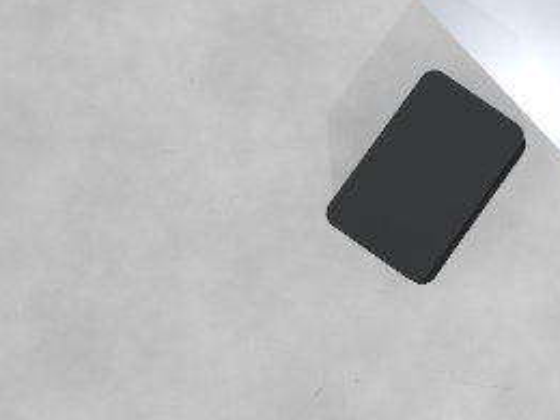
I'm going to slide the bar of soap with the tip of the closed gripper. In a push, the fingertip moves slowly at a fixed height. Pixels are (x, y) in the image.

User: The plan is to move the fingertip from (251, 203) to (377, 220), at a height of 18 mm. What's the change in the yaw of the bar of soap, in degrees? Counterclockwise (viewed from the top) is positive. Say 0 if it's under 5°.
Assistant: 22
